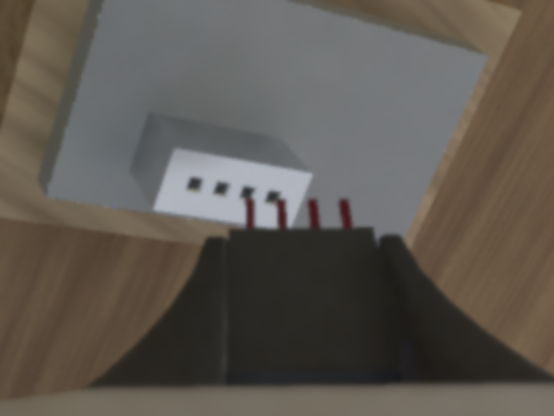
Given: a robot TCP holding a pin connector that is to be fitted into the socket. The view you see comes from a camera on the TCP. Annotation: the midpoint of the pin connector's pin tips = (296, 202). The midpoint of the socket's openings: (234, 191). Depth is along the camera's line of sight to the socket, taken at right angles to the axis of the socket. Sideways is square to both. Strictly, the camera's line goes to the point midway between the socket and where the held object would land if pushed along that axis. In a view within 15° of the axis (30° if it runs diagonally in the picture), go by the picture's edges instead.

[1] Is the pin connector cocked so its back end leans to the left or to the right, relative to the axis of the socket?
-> Left

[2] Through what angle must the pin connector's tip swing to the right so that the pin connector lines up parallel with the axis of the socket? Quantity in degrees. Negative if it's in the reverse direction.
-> -16.6

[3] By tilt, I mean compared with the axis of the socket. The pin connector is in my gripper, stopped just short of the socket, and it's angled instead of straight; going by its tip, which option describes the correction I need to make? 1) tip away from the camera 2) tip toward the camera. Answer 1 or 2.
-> 2

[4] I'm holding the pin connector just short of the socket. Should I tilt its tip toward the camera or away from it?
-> Toward the camera.

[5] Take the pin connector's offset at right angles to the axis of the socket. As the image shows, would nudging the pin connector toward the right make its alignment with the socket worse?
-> Yes

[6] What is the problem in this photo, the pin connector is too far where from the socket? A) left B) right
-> B

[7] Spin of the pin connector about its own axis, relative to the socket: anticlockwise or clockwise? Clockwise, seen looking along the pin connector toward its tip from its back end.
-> Anticlockwise

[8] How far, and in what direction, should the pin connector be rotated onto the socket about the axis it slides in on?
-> 21.4 degrees clockwise
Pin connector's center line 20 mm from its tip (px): (305, 303)
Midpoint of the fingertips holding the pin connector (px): (302, 256)
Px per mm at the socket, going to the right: 8.4
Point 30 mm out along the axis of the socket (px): (344, 335)
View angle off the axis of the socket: 35.6°
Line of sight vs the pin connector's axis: 29.2°
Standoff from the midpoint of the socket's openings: 8.6 mm
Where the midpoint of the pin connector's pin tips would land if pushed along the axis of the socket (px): (268, 168)
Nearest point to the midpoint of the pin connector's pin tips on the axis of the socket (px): (261, 227)
